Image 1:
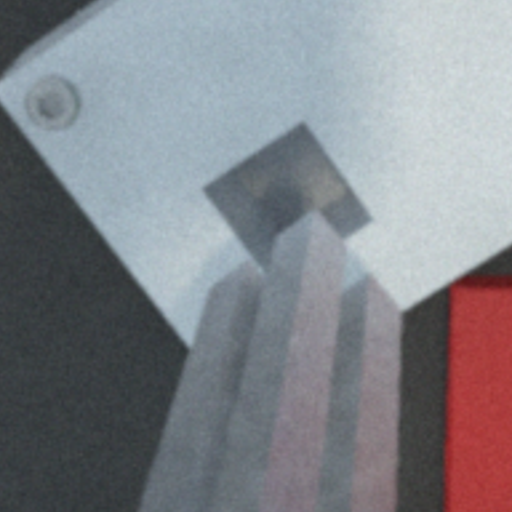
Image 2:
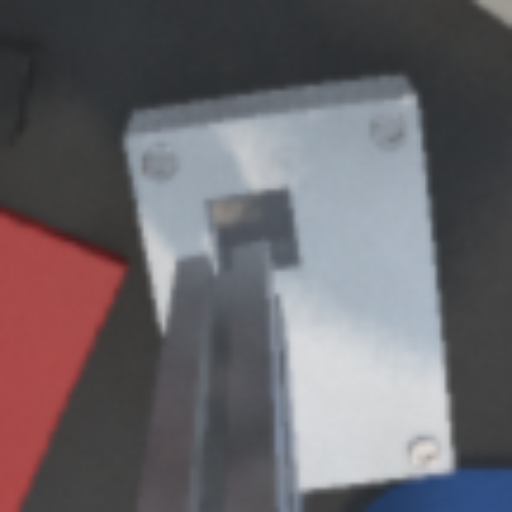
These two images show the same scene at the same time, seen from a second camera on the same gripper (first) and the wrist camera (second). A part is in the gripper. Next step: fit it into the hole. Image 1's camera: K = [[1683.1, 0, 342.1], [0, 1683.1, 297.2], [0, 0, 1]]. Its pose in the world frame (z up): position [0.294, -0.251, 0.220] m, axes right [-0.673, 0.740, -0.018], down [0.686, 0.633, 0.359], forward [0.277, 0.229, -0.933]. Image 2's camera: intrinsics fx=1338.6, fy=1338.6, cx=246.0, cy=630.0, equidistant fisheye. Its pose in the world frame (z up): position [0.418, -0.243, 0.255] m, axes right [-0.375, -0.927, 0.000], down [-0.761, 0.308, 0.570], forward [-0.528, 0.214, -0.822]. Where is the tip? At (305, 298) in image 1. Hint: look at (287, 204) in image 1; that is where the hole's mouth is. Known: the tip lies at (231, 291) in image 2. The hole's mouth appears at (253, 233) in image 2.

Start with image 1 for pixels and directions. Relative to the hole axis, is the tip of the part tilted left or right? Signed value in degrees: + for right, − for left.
1
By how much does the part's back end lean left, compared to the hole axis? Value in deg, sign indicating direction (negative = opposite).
1
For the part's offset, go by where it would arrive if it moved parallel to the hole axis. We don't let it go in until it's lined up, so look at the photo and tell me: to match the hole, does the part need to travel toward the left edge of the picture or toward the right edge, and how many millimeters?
Toward the left edge, 3.5 mm
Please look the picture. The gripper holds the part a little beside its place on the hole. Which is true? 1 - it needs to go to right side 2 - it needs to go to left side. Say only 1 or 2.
2
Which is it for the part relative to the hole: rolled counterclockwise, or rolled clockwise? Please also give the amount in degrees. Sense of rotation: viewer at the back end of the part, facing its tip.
counterclockwise, 5°
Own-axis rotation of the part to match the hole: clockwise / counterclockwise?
clockwise
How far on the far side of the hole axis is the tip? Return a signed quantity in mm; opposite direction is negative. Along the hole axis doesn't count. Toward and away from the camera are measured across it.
2.0
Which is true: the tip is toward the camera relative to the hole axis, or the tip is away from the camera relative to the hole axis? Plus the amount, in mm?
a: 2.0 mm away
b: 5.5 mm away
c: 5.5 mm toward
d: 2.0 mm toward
a
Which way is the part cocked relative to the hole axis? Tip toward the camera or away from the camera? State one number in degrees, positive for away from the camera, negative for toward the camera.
-1
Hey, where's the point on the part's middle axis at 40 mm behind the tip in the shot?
(276, 466)
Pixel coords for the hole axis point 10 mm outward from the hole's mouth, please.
(283, 230)
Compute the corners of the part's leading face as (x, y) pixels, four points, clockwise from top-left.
(210, 287), (315, 207), (401, 309), (296, 385)
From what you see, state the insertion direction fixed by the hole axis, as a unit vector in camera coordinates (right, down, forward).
[0.02, -0.36, 0.93]
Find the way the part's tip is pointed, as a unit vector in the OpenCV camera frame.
[0.04, -0.37, 0.93]
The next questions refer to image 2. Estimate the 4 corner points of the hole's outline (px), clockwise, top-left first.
(203, 199), (289, 187), (301, 267), (217, 278)
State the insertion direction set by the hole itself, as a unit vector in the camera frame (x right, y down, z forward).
[0.00, -0.57, 0.82]
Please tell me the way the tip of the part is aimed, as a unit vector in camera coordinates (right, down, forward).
[0.00, -0.55, 0.84]
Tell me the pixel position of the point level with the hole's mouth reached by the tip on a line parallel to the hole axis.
(233, 242)
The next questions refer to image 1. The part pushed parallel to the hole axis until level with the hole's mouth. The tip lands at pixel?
(313, 223)
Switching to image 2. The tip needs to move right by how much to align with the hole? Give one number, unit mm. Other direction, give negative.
3.6
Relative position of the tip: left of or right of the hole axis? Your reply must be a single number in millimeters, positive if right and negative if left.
-3.6
